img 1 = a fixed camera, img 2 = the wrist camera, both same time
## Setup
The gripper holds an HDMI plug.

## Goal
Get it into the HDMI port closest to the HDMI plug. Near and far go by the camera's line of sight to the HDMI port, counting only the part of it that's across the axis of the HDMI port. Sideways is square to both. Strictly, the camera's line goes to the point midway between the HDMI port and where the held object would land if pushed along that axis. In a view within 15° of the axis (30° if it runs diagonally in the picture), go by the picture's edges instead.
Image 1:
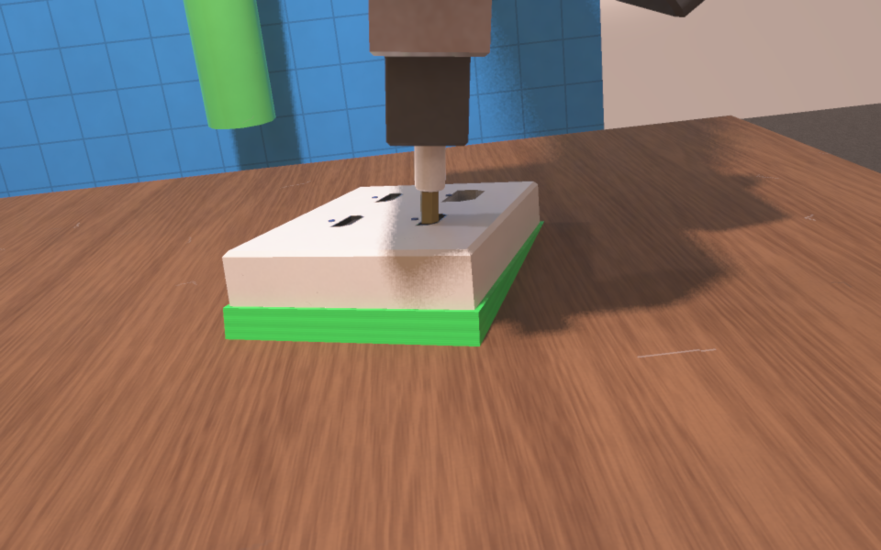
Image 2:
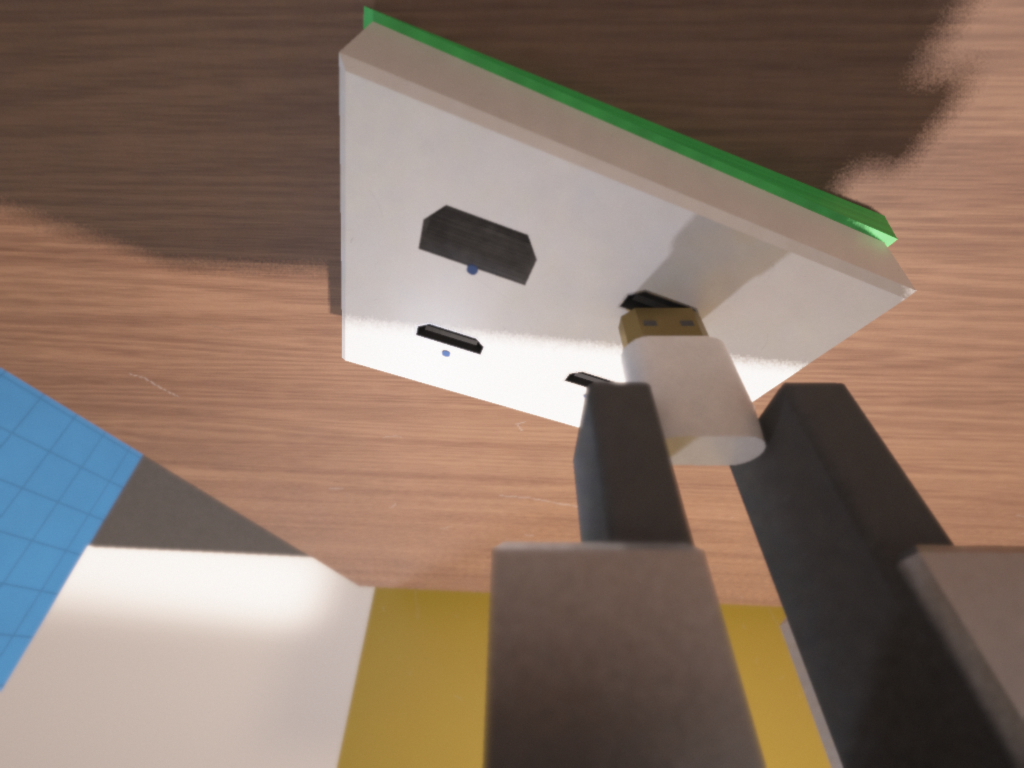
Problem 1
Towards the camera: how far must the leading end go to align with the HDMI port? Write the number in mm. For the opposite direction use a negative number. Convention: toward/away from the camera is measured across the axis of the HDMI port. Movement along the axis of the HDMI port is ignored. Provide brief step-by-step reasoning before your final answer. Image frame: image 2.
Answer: Image 2: leading end at (659, 317), HDMI port at (662, 309)
Image 1: leading end at (429, 216), HDMI port at (433, 219)
Let g be the gap along the axis, d the offset away from image 2's camera, and s the offset to the right in image 2
s ≈ -0.6 mm
In image 2 it looks 1.3 mm out along the axis: 0.69 g + 0.72 d = 1.3
In image 1 it looks 1.0 mm out along the axis: 0.98 g - 0.07 d - 0.19 s = 1.0
Solving: g = 1.0 mm, d = 0.9 mm
Answer: 0.9
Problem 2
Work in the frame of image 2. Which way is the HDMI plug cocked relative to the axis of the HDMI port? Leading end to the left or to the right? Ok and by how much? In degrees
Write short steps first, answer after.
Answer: Leading end at (659, 317)
20 mm back along its center line: (689, 404)
If it were straight, that would be at (670, 410)
The difference has a component of 19.8 px to the right
At about 7.2 px/mm, that's 19.8 / 7.2 = 2.8 mm
Its rear end leans asin(2.8 / 20) = 8° that way, so its leading end points to the left
Answer: left, 8°
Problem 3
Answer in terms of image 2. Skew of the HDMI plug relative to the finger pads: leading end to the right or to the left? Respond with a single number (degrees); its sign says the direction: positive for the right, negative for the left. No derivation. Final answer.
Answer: 0
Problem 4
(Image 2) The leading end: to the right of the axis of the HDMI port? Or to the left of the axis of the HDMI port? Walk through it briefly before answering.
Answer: Leading end at (659, 317), HDMI port at (662, 309)
Gap along the axis ≈ 1.0 mm
Pushed straight in, it lands at (659, 313)
Its miss has a component of 3.6 px to the left
Scale that way ≈ 5.96 px/mm
Offset = 3.6 / 5.96 = 0.6 mm
Answer: left
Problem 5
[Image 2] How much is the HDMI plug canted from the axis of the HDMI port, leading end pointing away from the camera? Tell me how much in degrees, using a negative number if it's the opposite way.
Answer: 3
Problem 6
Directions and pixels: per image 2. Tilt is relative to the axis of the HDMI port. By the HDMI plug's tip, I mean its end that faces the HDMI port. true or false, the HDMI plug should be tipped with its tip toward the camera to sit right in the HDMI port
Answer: true
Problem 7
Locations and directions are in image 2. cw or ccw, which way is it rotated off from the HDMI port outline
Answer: ccw
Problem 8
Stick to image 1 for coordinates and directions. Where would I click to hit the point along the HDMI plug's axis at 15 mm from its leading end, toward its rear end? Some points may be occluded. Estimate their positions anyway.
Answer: (429, 161)
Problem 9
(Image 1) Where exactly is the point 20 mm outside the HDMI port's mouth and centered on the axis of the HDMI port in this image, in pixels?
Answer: (426, 144)
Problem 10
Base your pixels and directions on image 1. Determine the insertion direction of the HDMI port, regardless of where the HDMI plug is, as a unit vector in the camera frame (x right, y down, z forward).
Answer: [0.08, 0.96, 0.27]
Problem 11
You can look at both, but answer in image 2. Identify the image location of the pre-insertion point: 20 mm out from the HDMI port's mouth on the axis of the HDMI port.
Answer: (673, 402)
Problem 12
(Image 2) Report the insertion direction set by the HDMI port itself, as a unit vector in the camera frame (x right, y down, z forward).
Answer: [0.13, -0.80, 0.59]
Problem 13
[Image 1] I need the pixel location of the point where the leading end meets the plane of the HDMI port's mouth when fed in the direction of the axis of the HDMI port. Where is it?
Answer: (429, 219)
